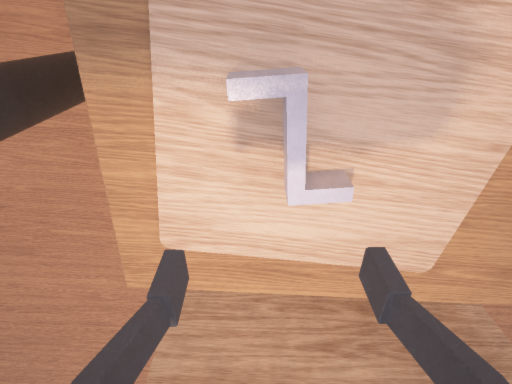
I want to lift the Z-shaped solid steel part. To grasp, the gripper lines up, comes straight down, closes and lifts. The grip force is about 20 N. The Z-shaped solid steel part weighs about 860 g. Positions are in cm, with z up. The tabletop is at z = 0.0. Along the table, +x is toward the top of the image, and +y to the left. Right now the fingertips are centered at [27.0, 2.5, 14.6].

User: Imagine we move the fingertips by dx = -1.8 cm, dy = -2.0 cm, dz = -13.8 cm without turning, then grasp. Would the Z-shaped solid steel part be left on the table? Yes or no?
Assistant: Yes
